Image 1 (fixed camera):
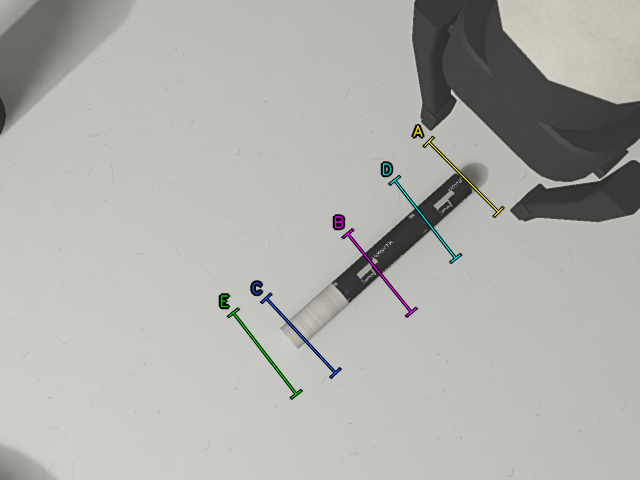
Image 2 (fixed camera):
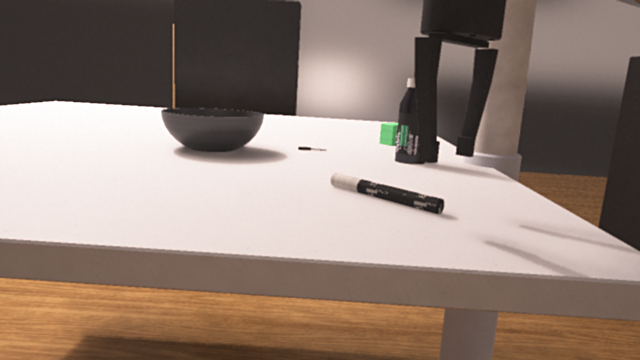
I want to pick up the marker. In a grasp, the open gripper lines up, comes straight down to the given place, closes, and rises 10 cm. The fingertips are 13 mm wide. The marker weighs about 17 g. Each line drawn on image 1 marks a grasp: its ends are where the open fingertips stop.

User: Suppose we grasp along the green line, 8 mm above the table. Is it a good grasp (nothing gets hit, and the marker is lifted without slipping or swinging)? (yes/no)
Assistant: no

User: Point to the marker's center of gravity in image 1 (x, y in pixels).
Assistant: (376, 260)
